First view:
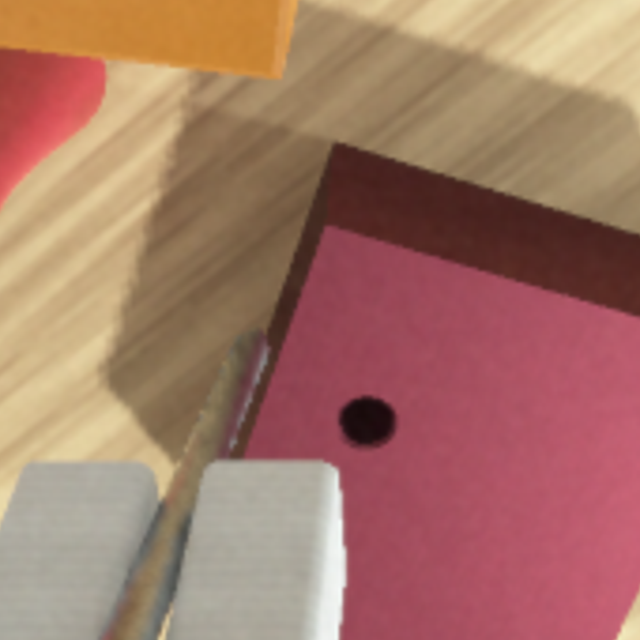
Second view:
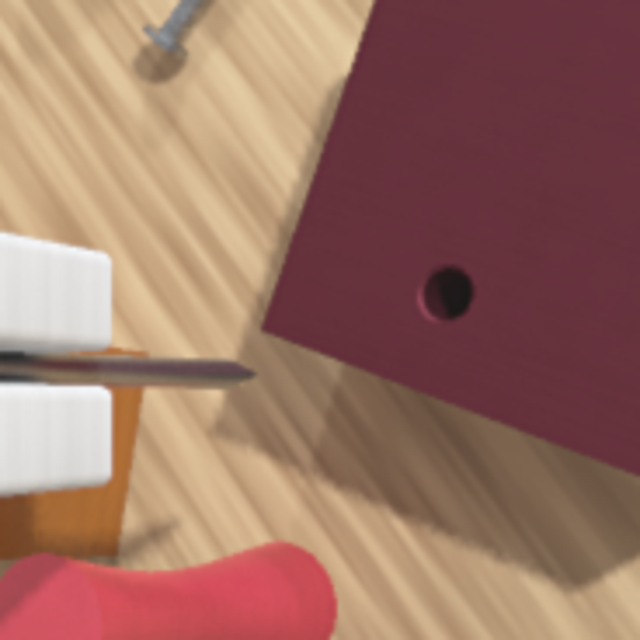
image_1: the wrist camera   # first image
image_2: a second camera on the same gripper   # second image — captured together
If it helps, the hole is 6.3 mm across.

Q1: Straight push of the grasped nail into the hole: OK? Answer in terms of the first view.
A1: Not yet. Swing the grasped nail's tail end 4° right and 8° away from the camera, pivoting on its tip. Shift the grasped nail 12 mm right and 18 mm away from the camera. Then slide it straight in.
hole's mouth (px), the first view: (366, 423)
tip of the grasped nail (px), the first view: (258, 328)
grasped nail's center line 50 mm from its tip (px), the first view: (142, 605)
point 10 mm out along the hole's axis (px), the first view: (365, 475)
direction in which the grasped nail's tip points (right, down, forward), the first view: [0.00, -0.19, 0.98]
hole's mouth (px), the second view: (445, 294)
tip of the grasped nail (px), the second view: (254, 374)
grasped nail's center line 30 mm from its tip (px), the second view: (81, 370)
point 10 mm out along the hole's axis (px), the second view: (410, 283)
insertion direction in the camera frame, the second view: [0.57, 0.06, 0.82]
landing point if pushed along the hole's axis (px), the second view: (300, 381)
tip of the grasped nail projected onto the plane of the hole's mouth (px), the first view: (267, 276)
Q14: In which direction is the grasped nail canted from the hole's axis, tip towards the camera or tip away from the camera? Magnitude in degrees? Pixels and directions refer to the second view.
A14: towards, 7°
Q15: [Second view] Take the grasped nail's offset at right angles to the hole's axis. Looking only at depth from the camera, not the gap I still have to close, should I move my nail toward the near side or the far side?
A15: Toward the near side.
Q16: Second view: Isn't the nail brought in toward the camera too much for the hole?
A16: No
